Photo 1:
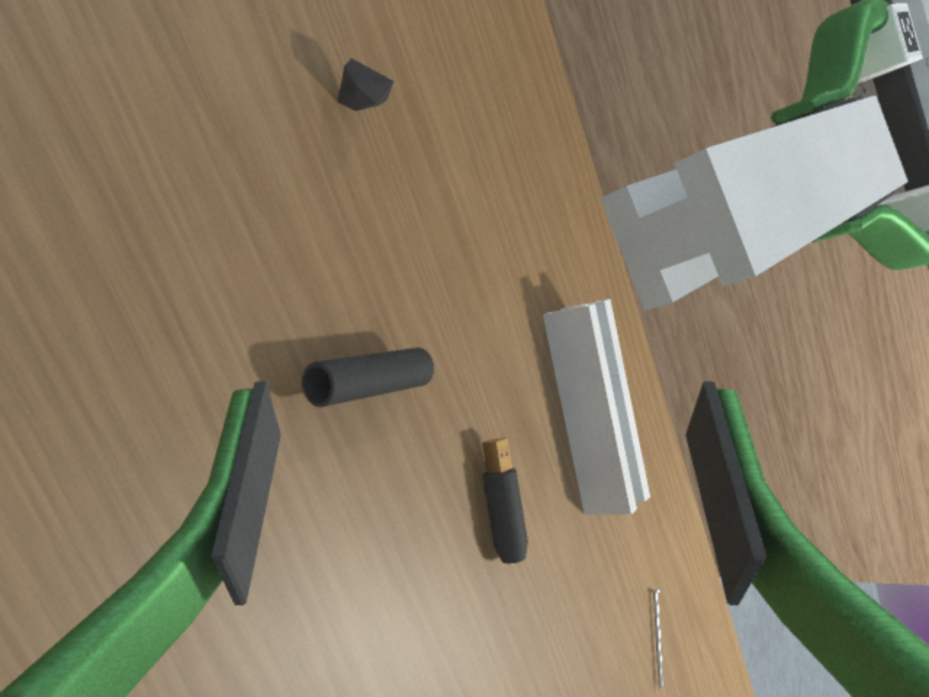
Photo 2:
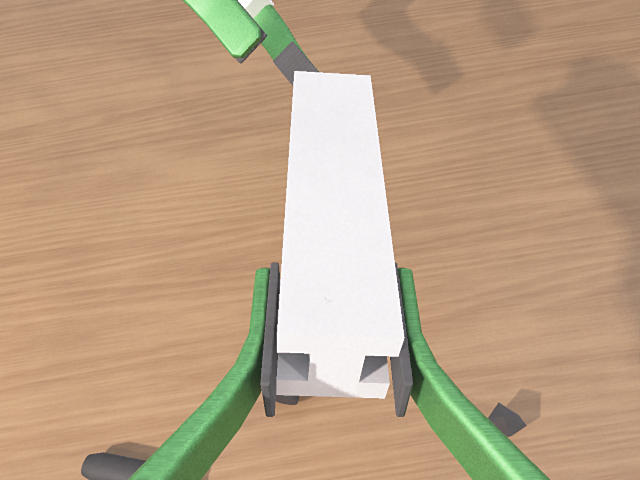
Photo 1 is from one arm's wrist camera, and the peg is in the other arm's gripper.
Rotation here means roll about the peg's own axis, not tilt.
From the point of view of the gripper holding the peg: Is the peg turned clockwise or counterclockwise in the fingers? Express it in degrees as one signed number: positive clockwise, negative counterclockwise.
4

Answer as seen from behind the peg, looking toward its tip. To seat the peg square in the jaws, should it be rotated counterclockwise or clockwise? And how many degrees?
Counterclockwise, 4°
